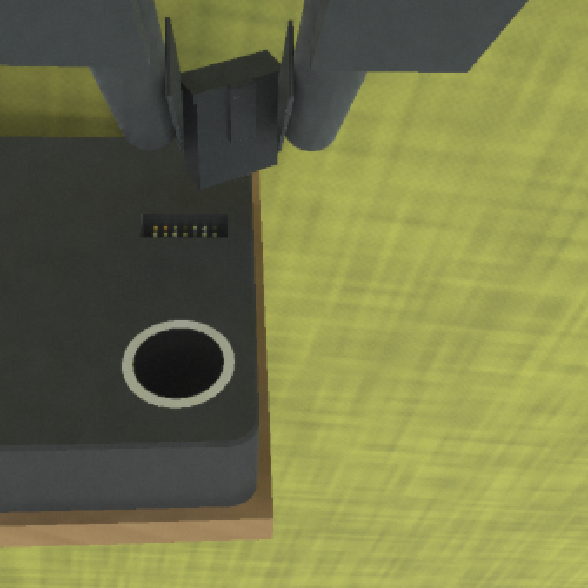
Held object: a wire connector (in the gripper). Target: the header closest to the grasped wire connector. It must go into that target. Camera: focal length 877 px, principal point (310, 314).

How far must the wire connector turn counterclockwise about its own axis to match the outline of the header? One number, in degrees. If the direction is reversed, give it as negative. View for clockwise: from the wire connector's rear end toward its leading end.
-27
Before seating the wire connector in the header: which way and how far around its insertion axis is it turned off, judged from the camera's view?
counterclockwise 27°
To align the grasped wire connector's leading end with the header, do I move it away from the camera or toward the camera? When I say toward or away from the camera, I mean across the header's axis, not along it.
toward
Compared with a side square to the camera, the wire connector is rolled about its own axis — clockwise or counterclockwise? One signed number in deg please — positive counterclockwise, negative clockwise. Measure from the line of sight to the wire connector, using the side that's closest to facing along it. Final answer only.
27
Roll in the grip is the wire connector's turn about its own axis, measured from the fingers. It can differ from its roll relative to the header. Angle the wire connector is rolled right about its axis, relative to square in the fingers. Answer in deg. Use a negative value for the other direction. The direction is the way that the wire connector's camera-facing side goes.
27
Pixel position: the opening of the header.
(184, 225)
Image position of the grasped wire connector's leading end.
(231, 168)
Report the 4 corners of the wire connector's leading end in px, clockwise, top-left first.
(185, 171), (261, 147), (277, 165), (200, 191)
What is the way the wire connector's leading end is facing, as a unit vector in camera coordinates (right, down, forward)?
[-0.06, 0.66, 0.75]
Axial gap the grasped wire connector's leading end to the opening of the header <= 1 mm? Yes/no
no
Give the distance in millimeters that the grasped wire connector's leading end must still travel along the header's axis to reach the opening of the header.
11.2 mm
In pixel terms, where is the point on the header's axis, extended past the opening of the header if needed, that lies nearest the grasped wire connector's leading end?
(182, 182)
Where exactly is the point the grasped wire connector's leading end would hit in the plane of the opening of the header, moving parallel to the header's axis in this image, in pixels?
(232, 211)
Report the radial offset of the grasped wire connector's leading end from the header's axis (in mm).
10.5 mm
